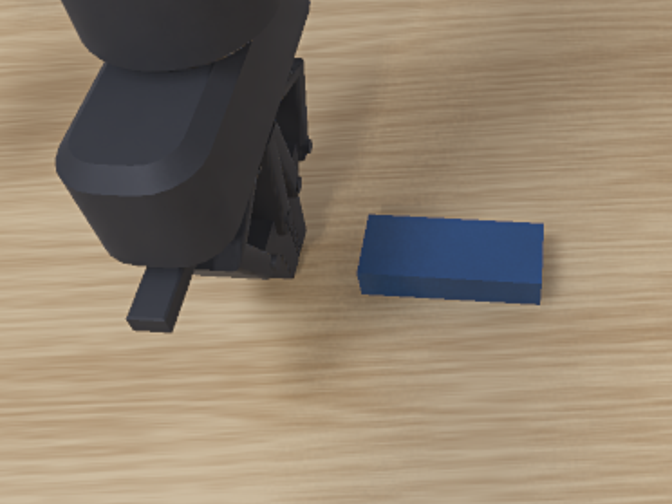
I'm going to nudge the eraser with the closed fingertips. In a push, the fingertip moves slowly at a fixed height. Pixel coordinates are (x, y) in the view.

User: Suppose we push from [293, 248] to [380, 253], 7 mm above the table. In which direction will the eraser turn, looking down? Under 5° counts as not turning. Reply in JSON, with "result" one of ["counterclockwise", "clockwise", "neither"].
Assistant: {"result": "neither"}
